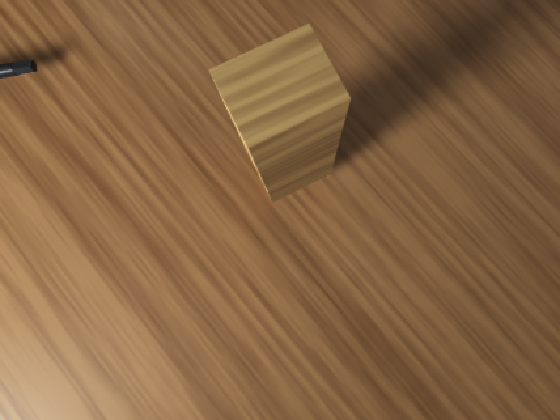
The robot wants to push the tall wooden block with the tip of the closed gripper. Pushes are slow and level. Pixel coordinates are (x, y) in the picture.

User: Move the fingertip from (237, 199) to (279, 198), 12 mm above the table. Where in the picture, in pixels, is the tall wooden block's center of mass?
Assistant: (286, 136)

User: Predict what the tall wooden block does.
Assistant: It slides, and turns counterclockwise by about 20° (seen from above).
